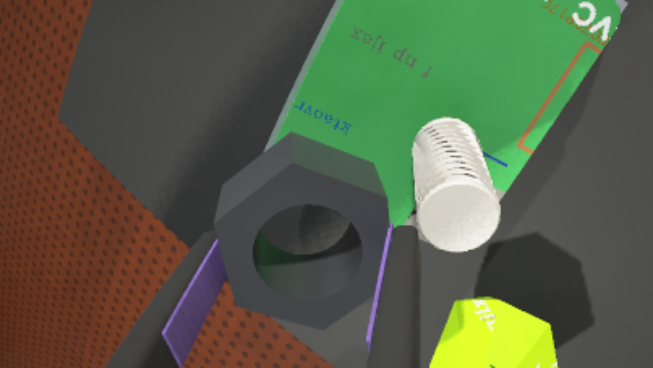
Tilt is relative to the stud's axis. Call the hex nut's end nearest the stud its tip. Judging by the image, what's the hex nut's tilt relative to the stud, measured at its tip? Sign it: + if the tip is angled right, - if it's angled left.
-10.8°
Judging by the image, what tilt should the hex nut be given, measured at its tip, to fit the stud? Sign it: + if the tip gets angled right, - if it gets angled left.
10.8°
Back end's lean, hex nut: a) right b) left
a
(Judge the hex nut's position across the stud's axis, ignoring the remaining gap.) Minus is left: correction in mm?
41.3 mm
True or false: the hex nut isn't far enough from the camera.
True
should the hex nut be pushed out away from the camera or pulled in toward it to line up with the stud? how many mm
pushed out away from the camera, 4.7 mm
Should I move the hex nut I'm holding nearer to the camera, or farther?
I should move it farther.
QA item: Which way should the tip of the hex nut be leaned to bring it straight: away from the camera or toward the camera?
The tip should be leaned 3.9° toward the camera.
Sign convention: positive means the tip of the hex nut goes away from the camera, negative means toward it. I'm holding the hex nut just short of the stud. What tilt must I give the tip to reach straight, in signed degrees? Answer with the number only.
-3.9
